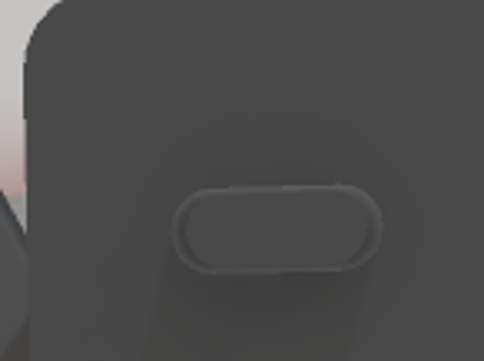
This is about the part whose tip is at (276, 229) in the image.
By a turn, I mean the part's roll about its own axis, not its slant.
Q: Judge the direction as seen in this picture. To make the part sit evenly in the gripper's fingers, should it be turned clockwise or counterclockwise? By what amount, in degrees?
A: counterclockwise, 30°
